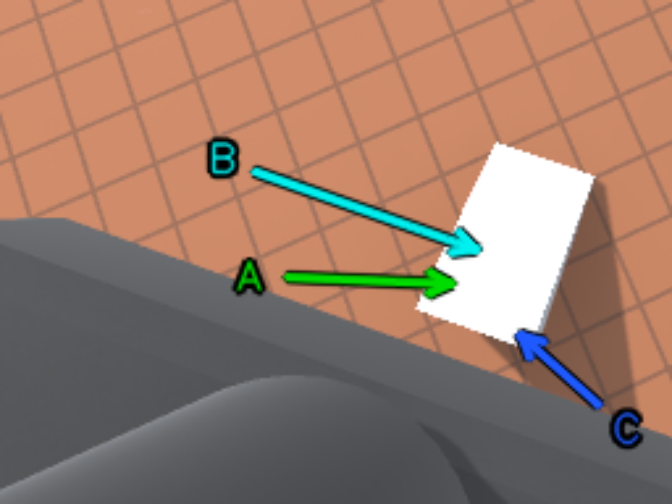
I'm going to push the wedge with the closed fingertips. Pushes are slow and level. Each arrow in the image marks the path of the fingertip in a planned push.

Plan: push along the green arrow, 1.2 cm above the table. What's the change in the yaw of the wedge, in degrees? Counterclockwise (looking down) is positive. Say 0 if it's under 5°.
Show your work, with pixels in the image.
The push goes from (287, 277) to (450, 283).
In the image, it goes mostly right.
The center of mass is at (507, 258).
The push's line passes below the center of mass.
Pushing right, below the center of mass, turns it counterclockwise.
Answer: 9
